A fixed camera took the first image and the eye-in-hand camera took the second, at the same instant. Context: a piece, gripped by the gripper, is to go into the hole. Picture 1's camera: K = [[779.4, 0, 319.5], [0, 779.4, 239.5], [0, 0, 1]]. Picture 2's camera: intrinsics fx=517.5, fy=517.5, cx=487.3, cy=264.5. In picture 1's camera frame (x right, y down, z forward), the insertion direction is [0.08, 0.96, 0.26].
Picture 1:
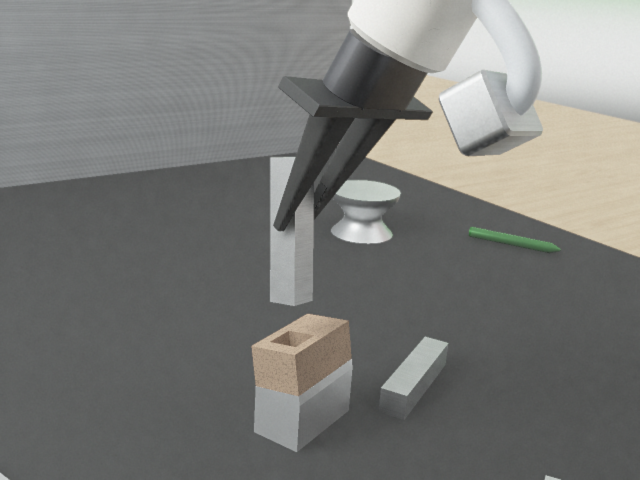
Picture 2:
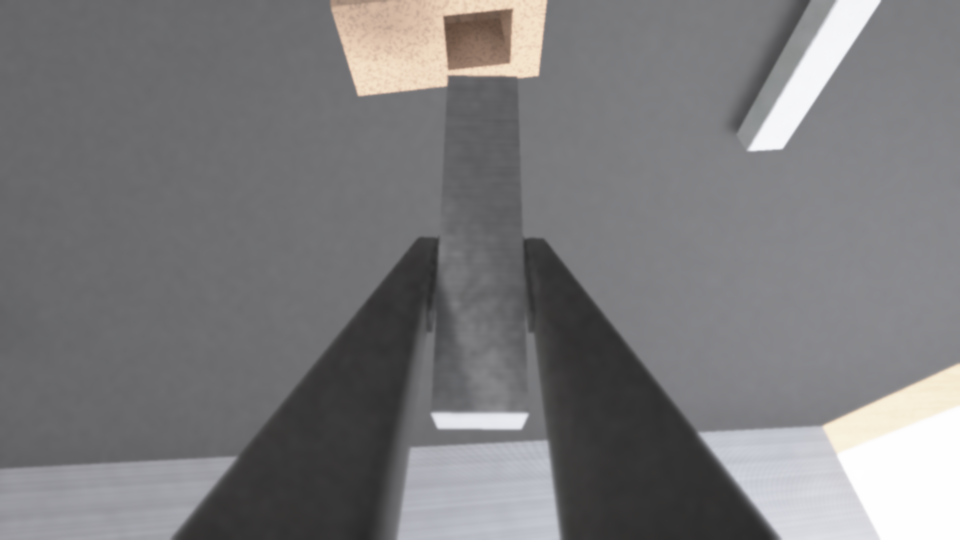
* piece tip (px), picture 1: (291, 301)
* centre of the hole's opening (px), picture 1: (292, 338)
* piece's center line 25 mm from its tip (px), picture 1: (291, 254)
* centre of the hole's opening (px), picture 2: (478, 41)
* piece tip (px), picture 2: (482, 100)
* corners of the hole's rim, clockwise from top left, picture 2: (442, 15), (512, 8), (510, 63), (447, 70)
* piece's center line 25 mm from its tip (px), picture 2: (481, 187)
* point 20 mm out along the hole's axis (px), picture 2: (490, 99)
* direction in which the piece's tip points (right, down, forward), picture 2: [0.00, -0.90, 0.44]
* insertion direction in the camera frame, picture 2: [-0.15, -0.89, 0.43]
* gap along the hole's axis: 0.0204 m
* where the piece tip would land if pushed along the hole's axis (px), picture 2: (471, 40)
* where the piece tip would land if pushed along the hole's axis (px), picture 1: (294, 337)

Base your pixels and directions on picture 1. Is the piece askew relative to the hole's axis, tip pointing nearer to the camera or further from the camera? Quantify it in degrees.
6.4 degrees nearer

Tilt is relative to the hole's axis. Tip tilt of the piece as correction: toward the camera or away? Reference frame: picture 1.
As correction, the tip should be tilted 6.4° away from the camera.

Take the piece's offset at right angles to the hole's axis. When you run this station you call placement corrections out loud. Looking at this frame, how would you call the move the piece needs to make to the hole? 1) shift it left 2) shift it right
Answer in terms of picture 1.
1

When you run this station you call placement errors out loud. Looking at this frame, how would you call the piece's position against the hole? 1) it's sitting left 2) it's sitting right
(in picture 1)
2

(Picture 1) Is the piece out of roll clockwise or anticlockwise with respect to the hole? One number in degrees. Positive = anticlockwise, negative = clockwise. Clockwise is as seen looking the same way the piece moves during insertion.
-1.1

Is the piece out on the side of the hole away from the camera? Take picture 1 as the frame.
Yes

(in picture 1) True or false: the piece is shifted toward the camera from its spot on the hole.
False

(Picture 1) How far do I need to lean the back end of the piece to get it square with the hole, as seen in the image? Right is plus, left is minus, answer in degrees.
-5.6°

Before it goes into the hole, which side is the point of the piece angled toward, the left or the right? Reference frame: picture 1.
It's angled toward the left.

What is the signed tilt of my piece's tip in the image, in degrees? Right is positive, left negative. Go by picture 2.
8.3°

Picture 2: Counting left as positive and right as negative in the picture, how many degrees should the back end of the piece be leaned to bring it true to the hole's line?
-8.3°
